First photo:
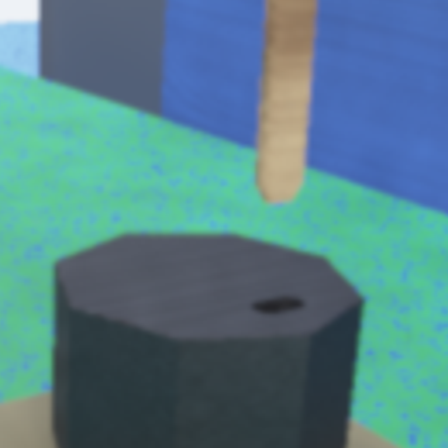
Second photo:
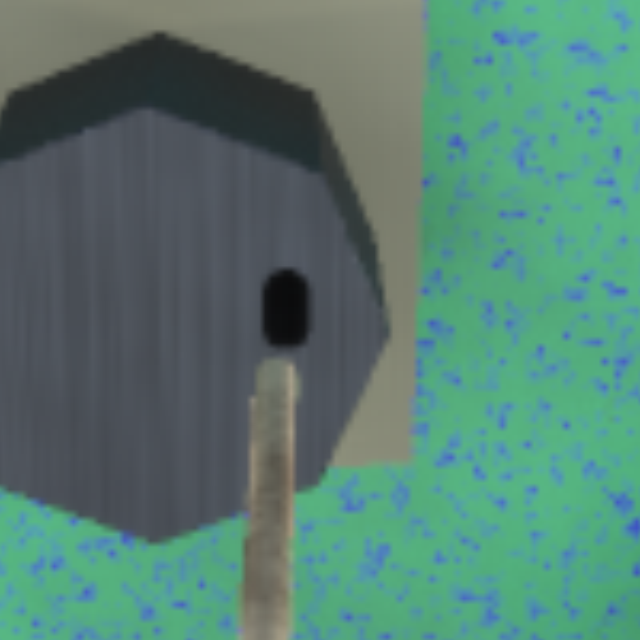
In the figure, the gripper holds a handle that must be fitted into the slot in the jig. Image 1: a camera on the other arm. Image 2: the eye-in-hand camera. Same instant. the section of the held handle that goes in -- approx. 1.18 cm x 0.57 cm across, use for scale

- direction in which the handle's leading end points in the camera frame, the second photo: [0.03, -0.38, 0.92]
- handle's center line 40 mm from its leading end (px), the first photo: (291, 10)
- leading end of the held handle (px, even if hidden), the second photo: (276, 384)
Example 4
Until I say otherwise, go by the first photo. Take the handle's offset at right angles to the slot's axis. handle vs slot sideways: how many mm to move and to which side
2.3 mm, right
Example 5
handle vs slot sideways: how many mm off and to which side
2.3 mm, left
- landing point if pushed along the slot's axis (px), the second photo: (274, 319)
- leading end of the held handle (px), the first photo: (277, 200)
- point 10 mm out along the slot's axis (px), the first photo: (282, 263)
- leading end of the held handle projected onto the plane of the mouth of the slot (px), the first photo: (268, 303)
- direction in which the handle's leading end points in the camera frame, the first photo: [-0.08, 0.92, 0.37]
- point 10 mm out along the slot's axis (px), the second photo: (287, 335)
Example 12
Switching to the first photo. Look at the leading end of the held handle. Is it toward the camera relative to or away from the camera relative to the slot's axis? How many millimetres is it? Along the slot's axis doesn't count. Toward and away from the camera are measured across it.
away, 0.4 mm
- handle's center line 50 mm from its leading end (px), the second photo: (268, 558)
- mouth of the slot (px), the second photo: (286, 310)
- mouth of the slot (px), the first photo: (278, 305)
